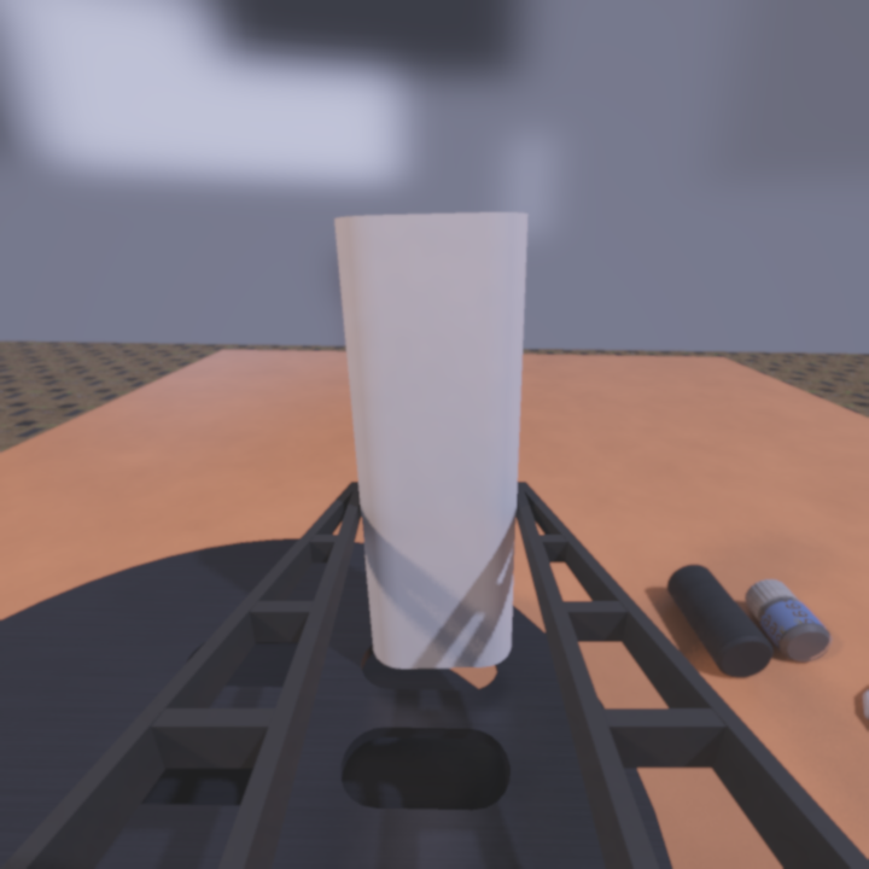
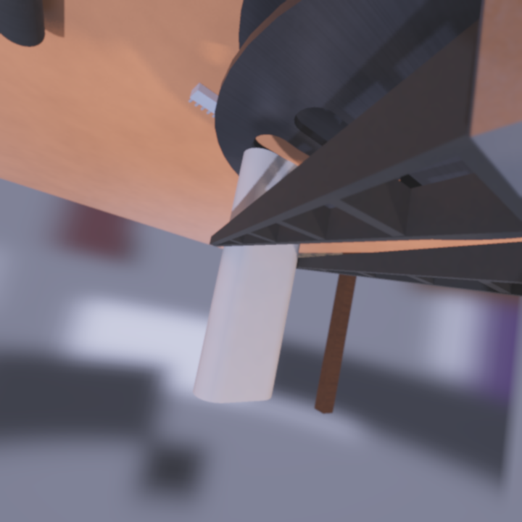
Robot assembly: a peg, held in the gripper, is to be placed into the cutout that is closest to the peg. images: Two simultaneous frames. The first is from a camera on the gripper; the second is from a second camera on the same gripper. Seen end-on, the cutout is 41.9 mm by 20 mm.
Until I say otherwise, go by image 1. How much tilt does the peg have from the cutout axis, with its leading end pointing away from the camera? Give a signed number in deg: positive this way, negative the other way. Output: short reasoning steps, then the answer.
If it were straight, the peg would be seen about 45° from end-on
It's seen about 46° from end-on
Its rear end leans 46 - 45 = 1° away from the camera, so its leading end points toward the camera
Answer: -1
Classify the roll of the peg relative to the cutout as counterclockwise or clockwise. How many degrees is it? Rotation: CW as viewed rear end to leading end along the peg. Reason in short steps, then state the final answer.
Across its leading end, its midline runs from x=374, y=643 to x=509, y=640
Matched to the cutout, that would run from x=374, y=642 to x=510, y=641
So it's rolled about 1° counterclockwise
Answer: Counterclockwise, 1°
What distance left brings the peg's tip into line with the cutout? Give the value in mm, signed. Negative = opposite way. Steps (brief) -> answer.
Leading end at x=442, y=641, cutout at x=429, y=662
Gap along the axis ≈ 8.1 mm
Pushed straight in, it lands at x=441, y=662
Its miss has a component of 12.4 px right
Scale that way ≈ 3.24 px/mm
Offset = 12.4 / 3.24 = 3.8 mm
Answer: 3.8
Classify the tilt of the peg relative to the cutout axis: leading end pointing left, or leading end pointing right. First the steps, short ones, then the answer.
Leading end at x=442, y=641
50 mm back along its center line: x=438, y=494
If it were straight, that would be at x=444, y=496
The difference has a component of 6.1 px left
At about 3.78 px/mm, that's 6.1 / 3.78 = 1.6 mm
Its rear end leans asin(1.6 / 50) = 2° that way, so its leading end points right
Answer: Right
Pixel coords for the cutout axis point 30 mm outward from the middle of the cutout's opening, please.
x=429, y=582
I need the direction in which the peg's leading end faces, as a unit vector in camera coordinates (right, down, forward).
[0.02, 0.93, 0.36]
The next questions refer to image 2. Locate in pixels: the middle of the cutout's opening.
x=288, y=156
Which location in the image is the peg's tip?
x=279, y=166
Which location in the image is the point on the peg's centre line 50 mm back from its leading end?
x=260, y=259
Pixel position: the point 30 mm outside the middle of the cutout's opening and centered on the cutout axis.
x=276, y=208
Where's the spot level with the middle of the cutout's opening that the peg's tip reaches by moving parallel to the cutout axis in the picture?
x=282, y=152
